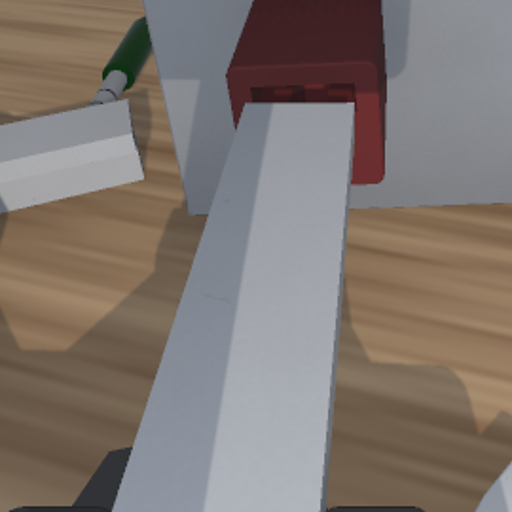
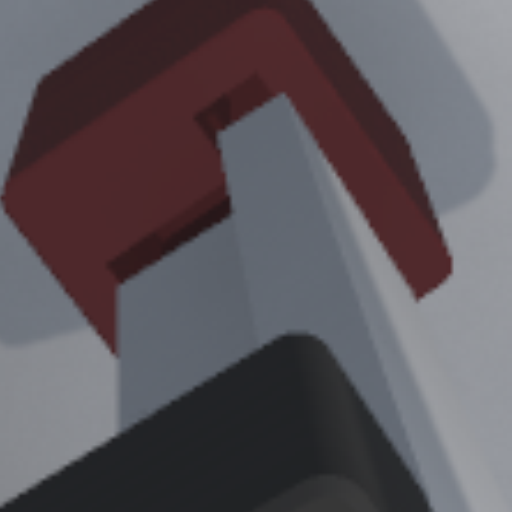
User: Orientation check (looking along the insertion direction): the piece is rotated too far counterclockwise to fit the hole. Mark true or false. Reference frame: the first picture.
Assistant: False

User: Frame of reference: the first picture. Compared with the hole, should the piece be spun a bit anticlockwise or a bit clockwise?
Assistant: anticlockwise

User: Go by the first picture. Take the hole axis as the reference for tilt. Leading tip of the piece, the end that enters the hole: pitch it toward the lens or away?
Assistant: Toward the lens

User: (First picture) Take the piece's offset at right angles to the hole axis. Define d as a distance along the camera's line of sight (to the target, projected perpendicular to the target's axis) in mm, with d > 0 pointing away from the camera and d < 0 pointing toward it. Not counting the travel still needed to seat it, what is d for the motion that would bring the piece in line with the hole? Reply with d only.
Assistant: 1.4

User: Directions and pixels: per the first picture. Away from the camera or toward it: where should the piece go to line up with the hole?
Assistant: Away from it

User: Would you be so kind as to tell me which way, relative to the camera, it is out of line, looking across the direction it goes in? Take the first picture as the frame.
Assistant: Toward the camera
